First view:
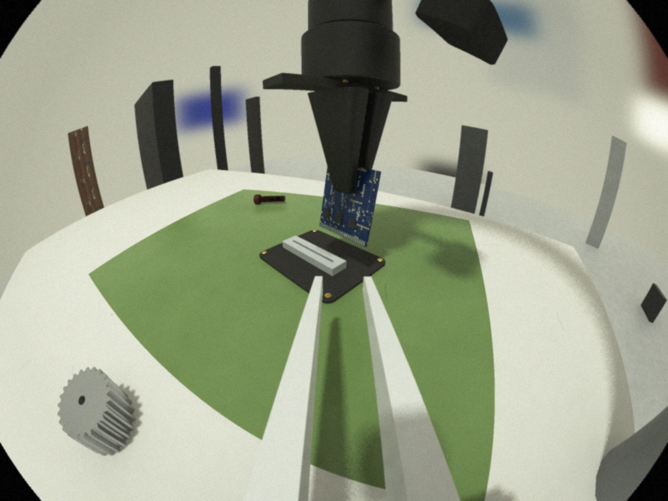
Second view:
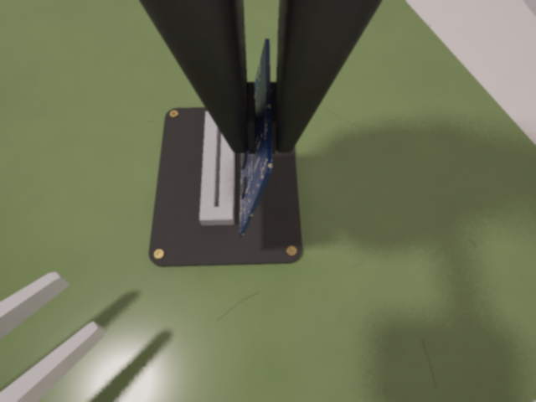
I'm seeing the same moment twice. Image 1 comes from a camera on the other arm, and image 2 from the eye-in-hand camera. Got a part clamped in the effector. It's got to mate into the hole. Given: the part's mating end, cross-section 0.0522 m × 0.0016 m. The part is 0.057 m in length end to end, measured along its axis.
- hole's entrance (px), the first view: [311, 249]
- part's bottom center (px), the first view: [341, 235]
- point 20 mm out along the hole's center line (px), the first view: [310, 229]
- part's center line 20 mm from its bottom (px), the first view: [345, 212]
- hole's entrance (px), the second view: [218, 160]
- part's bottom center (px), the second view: [242, 182]
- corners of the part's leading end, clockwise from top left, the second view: [241, 136], [245, 136], [243, 235], [239, 235]
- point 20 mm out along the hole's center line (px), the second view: [213, 138]
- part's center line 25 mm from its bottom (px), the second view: [251, 153]
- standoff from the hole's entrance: 16.7 mm
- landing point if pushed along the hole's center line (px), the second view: [244, 198]
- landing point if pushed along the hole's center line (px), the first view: [341, 253]
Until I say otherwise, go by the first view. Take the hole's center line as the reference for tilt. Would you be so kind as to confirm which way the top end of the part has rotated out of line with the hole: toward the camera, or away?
Away
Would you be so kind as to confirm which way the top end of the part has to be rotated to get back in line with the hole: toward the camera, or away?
Toward
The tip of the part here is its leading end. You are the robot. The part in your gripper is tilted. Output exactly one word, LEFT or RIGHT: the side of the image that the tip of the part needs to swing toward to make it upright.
RIGHT
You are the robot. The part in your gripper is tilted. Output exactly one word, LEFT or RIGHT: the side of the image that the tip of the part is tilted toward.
LEFT
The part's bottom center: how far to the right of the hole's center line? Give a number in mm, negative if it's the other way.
25.4
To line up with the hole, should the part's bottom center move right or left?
left
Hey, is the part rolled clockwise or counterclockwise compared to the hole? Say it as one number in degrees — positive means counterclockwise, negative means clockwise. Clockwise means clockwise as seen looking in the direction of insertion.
-1
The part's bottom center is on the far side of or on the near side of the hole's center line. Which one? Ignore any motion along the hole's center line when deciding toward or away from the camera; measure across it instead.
near side
